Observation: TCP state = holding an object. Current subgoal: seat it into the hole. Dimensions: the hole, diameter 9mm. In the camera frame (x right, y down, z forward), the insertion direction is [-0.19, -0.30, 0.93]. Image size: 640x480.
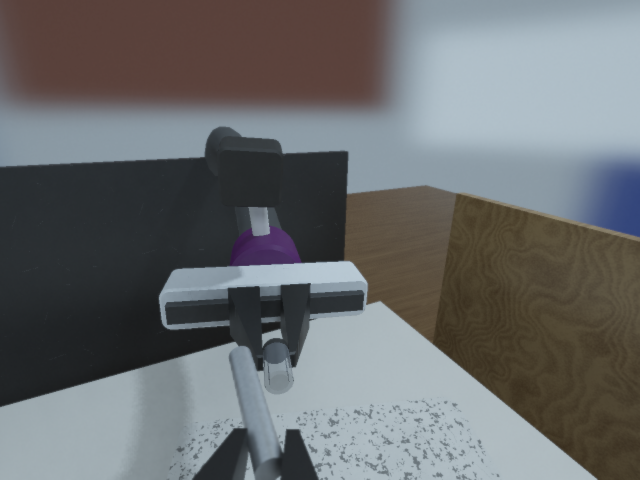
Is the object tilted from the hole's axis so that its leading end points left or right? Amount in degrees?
left, 11.1 deg
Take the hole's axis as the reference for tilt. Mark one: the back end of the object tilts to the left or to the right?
right
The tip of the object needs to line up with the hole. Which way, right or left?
right
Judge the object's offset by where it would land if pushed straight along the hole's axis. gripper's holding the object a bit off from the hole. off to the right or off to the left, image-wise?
to the left
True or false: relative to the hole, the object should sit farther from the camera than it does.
True
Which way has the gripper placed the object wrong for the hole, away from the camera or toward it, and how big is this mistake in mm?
Toward the camera, 29.4 mm.
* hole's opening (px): [279, 382]
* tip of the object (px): [239, 355]
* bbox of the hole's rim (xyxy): [269, 374, 289, 390]
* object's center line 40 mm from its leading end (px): [266, 454]
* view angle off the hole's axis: 42.5 deg
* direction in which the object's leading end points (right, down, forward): [-0.38, -0.30, 0.88]
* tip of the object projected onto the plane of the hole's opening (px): [240, 329]
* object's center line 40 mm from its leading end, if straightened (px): [235, 460]
